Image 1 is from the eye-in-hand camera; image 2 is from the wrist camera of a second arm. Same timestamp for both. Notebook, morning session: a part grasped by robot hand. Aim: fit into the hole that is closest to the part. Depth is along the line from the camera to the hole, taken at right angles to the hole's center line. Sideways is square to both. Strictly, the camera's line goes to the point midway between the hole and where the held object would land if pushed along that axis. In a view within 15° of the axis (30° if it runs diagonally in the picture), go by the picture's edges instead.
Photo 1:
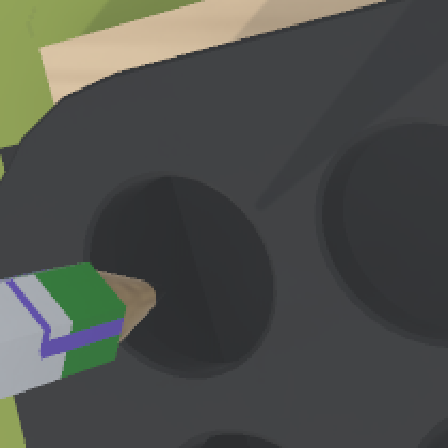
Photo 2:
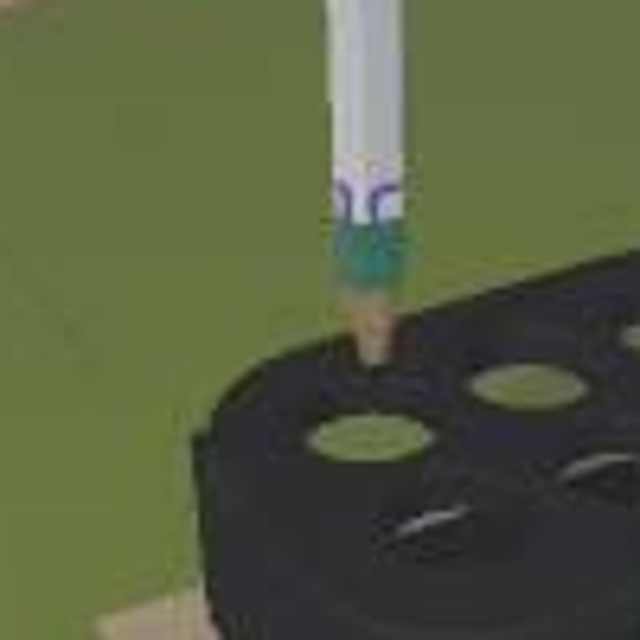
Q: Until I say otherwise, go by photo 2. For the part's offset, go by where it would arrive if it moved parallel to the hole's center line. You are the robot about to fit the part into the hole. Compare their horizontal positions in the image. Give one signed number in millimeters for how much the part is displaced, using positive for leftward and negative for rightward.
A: -0.8 mm
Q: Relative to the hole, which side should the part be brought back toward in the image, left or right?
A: Left
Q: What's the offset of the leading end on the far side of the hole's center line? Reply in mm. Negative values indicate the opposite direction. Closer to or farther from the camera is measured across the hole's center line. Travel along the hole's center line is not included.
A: -0.6
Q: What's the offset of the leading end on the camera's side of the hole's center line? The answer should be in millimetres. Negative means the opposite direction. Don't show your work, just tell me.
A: 0.6
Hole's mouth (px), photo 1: (175, 273)
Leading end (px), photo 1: (160, 290)
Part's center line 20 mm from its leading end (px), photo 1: (34, 326)
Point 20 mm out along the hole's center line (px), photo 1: (55, 306)
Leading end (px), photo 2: (375, 386)
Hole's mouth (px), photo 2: (368, 416)
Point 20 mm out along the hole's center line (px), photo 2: (363, 255)
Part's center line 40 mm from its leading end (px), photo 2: (365, 37)
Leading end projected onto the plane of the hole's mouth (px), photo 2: (376, 419)
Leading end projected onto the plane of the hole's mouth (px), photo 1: (183, 283)
